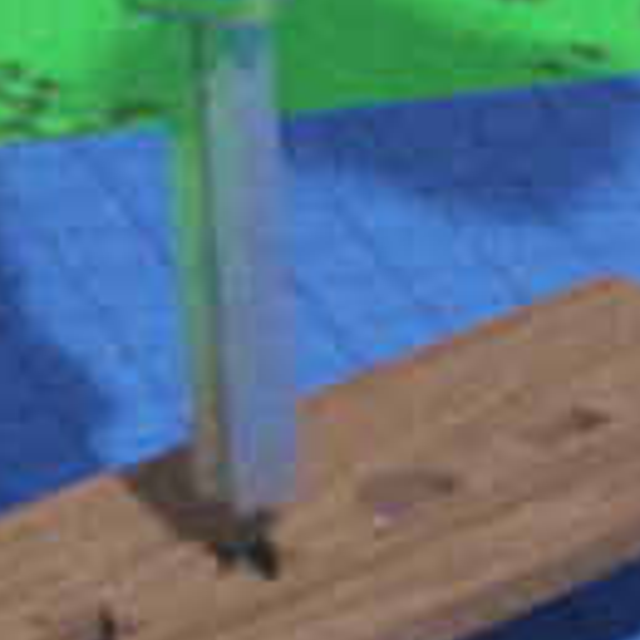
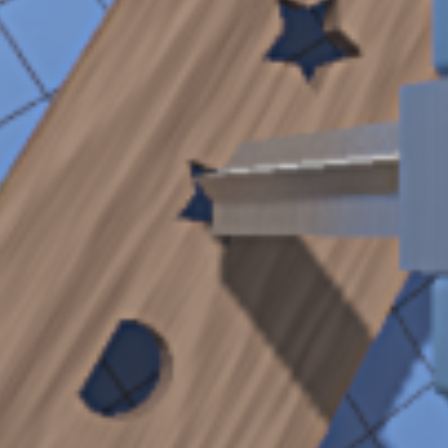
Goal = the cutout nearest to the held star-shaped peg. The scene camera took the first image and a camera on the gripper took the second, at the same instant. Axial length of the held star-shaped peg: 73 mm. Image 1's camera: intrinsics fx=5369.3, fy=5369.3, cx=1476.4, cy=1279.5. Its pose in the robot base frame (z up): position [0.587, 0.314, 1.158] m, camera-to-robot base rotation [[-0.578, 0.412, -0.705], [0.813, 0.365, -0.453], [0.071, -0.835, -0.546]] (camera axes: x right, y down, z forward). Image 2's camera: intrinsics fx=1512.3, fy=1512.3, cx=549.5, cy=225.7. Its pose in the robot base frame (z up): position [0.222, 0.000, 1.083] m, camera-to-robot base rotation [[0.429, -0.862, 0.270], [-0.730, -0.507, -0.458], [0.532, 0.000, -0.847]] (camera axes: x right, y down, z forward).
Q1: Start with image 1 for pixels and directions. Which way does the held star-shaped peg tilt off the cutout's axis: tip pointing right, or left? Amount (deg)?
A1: 1° right
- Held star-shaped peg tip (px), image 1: (253, 491)
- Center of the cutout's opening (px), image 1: (252, 559)
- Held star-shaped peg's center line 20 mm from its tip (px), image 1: (239, 300)
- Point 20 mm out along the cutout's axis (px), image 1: (241, 371)
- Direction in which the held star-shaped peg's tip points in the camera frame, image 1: [-0.06, 0.83, 0.55]
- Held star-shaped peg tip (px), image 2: (239, 193)
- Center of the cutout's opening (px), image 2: (221, 198)
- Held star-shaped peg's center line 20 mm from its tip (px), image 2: (316, 189)
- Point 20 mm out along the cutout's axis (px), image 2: (290, 195)
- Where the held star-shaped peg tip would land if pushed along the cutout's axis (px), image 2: (215, 194)
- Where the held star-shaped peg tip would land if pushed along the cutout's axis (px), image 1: (257, 561)
